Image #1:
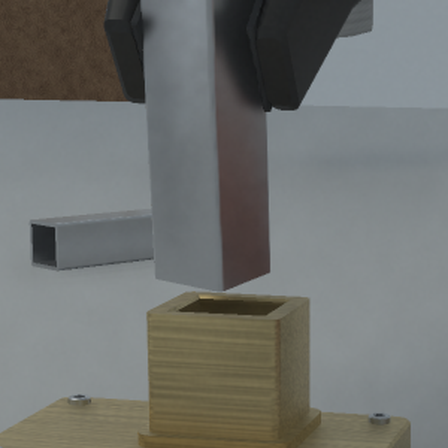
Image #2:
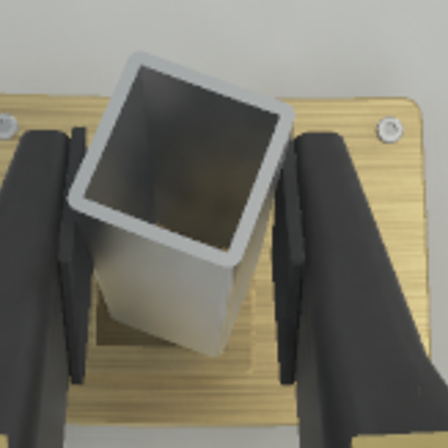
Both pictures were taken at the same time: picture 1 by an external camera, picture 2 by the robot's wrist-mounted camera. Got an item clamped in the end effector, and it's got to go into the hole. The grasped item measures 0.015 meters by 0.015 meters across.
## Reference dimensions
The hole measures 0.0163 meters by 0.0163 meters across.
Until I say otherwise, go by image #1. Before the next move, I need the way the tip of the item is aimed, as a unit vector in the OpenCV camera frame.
[-0.01, 0.92, 0.39]
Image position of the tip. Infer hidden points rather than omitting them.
(213, 274)
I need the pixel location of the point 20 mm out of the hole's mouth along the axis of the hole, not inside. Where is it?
(229, 190)
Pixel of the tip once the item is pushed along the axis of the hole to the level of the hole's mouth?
(213, 303)
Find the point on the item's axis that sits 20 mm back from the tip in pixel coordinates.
(208, 162)
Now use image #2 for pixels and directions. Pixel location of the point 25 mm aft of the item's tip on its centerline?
(184, 241)
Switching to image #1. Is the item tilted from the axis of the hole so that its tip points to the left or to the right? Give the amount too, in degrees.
1 deg right
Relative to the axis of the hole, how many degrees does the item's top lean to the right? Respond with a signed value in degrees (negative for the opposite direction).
-1
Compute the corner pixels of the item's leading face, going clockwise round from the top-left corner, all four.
(152, 278), (206, 258), (273, 271), (220, 292)
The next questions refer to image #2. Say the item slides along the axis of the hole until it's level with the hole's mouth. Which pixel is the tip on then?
(184, 286)
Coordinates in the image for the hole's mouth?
(160, 284)
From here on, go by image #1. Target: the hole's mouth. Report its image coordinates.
(230, 305)
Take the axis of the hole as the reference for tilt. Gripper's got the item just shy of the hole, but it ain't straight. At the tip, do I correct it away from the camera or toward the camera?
Toward
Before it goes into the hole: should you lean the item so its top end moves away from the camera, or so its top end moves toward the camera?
away
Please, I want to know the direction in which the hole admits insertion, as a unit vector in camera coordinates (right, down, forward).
[-0.02, 0.97, 0.26]
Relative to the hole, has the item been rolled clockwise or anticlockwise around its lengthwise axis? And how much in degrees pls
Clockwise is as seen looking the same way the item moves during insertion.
21 deg clockwise
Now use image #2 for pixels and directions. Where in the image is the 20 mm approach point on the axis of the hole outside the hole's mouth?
(158, 275)
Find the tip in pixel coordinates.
(185, 284)
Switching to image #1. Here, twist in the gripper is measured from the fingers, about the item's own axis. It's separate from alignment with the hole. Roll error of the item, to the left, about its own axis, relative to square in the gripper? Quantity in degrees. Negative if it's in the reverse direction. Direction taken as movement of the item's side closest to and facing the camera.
21
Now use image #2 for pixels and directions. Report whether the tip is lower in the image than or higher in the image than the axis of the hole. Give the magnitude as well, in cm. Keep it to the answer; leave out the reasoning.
0.0 cm
